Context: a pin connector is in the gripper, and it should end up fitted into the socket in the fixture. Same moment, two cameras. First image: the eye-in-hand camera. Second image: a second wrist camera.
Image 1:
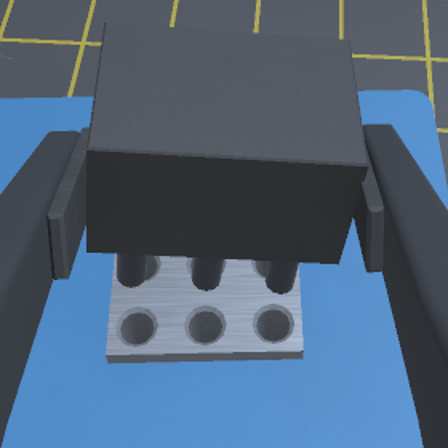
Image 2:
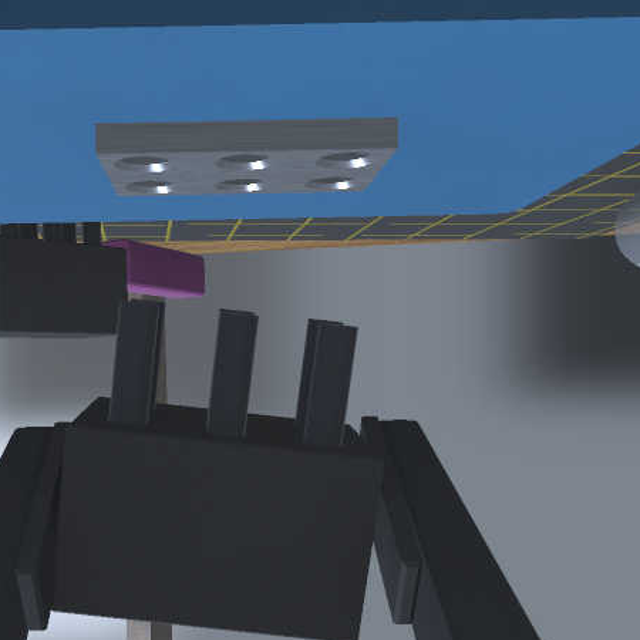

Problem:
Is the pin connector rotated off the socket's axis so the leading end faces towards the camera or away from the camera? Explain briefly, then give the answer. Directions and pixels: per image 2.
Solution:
If it were straight, the pin connector would be seen about 86° from end-on
It's seen about 92° from end-on
Its rear end leans 92 - 86 = 6° away from the camera, so its leading end points towards the camera
So: towards
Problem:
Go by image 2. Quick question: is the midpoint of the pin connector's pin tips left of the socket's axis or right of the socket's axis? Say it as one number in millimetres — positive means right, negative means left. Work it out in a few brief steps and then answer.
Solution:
Leading end at [238, 312], socket at [243, 174]
Gap along the axis ≈ 17.2 mm
Pushed straight in, it lands at [235, 174]
Its miss has a component of 7.7 px left
Scale that way ≈ 7.95 px/mm
Offset = 7.7 / 7.95 = 1.0 mm
So: -1.0
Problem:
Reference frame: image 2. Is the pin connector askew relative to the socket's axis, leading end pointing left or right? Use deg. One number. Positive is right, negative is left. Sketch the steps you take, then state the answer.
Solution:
Leading end at [238, 312]
30 mm back along its center line: [212, 538]
If it were straight, that would be at [242, 545]
The difference has a component of 30.5 px left
At about 7.63 px/mm, that's 30.5 / 7.63 = 4.0 mm
Its rear end leans asin(4.0 / 30) = 8° that way, so its leading end points right
So: +8
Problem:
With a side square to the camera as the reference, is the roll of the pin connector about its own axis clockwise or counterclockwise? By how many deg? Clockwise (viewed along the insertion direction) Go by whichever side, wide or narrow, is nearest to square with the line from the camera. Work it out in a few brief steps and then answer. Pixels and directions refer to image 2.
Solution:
Across its leading end, its midline runs from [131, 300] to [344, 324]
Square to the camera, that would run from [131, 300] to [345, 324]
So it's rolled about 1° clockwise
So: clockwise, 1°
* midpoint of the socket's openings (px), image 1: [205, 293]
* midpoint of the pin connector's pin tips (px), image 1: [206, 247]
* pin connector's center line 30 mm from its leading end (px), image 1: [224, 124]
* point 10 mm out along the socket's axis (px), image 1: [202, 266]
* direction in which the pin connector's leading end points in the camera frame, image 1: [-0.12, 0.74, 0.66]
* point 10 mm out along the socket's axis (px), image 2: [244, 254]
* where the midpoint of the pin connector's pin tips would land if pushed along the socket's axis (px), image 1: [211, 295]
